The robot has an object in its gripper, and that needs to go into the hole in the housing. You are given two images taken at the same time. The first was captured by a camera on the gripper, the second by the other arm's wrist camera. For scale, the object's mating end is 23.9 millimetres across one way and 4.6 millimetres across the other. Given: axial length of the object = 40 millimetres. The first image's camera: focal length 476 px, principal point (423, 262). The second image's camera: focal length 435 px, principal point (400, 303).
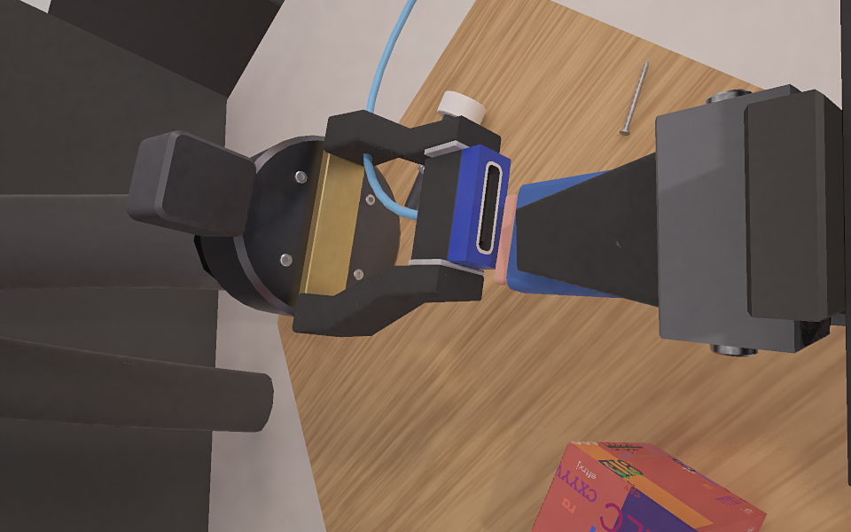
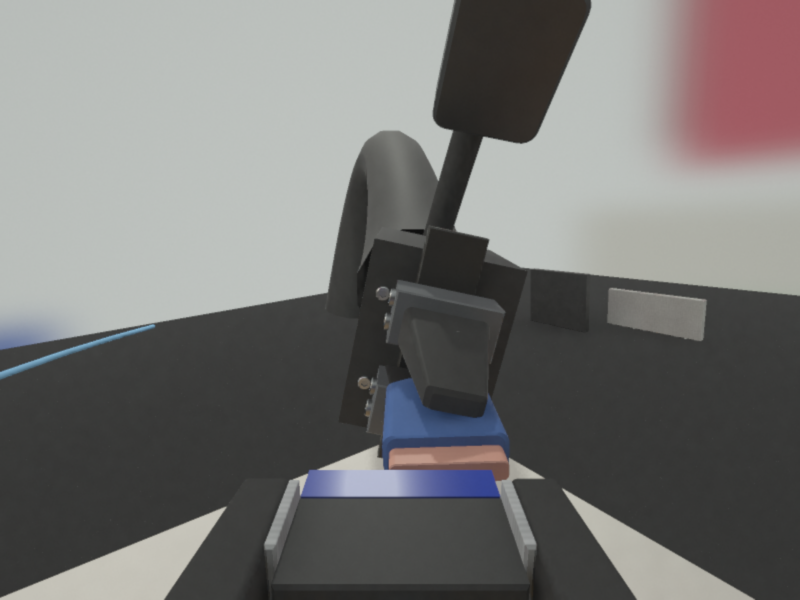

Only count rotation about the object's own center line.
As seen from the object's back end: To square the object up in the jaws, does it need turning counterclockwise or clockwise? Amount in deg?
counterclockwise, 14°
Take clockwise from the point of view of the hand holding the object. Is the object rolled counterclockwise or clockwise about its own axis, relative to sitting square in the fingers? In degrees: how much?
clockwise, 14°
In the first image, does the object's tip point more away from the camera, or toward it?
away
